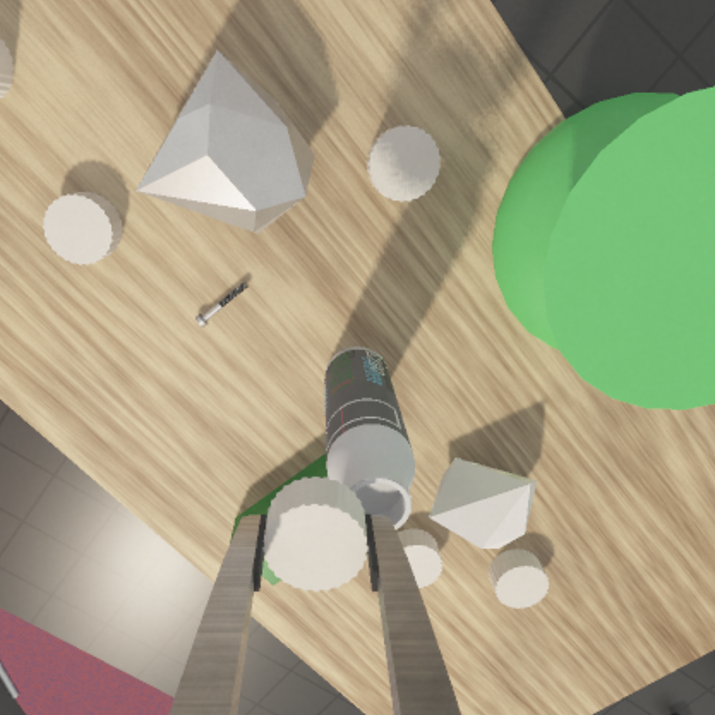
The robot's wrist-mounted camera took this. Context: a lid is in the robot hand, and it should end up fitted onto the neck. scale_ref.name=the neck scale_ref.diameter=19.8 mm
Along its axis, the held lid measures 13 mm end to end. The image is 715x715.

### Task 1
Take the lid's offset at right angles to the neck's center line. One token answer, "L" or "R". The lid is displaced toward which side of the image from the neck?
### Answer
L
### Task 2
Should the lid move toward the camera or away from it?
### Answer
away
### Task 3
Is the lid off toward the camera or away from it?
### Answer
toward
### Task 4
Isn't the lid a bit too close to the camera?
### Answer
Yes
